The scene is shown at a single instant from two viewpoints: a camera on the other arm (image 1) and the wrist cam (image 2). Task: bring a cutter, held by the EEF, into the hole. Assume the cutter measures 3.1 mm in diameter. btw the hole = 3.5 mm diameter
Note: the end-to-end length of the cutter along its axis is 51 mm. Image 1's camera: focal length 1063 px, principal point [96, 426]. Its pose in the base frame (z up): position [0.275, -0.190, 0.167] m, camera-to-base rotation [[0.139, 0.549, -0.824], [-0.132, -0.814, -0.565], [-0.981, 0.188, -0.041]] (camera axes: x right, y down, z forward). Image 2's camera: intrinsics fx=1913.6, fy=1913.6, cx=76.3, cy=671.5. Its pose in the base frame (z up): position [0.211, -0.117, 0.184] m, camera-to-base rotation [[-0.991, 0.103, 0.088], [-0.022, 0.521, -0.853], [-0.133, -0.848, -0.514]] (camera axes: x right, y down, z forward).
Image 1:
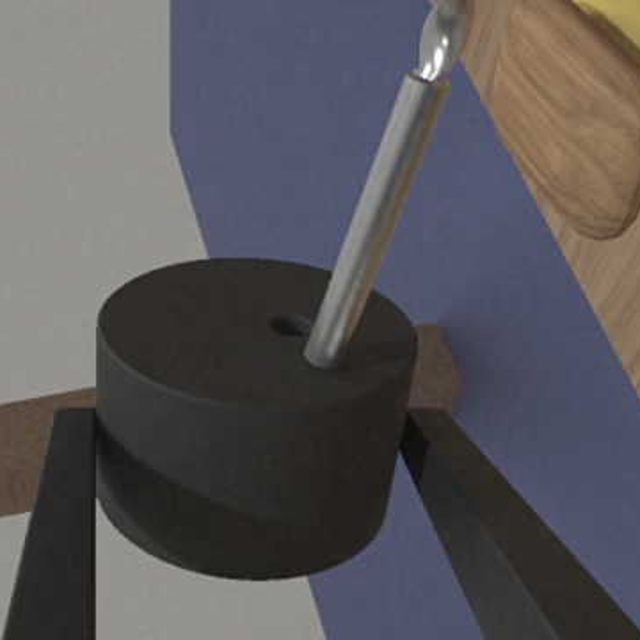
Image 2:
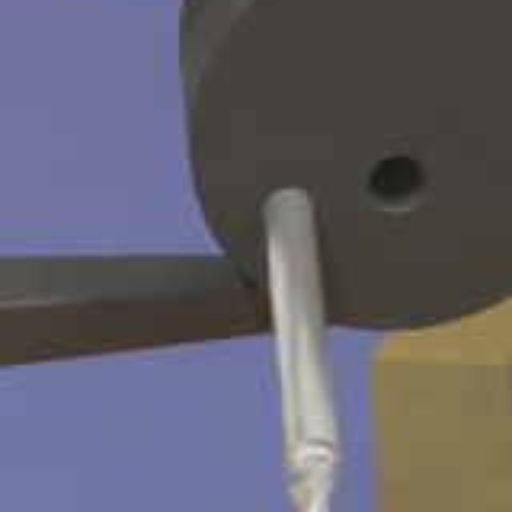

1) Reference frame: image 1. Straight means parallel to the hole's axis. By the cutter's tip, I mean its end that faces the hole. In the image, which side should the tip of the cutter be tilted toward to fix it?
Right
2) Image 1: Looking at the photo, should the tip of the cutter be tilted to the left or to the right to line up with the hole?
To the right.
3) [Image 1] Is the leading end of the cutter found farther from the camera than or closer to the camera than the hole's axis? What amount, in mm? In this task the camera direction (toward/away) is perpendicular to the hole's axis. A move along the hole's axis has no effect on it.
6.4 mm closer
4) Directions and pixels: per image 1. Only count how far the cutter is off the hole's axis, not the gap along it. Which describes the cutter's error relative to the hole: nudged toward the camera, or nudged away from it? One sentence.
It's nudged toward the camera.
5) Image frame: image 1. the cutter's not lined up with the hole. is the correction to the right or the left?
to the left
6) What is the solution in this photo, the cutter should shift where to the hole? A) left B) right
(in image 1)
A
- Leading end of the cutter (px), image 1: [321, 361]
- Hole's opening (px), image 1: [291, 325]
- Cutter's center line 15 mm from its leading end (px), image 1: [387, 186]
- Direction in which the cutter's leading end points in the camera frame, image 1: [-0.20, 0.81, 0.55]
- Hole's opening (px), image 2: [397, 183]
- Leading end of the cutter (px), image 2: [288, 205]
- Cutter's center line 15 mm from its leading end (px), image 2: [303, 364]
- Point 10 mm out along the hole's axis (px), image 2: [419, 257]
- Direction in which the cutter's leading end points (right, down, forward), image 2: [0.01, -0.77, 0.63]
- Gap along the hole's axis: 0.4 mm
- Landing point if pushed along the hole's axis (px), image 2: [287, 203]
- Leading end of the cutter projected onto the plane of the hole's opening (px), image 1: [321, 365]
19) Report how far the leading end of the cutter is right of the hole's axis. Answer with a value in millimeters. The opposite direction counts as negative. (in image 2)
-6.9
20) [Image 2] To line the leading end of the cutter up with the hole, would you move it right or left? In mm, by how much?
6.9 mm right
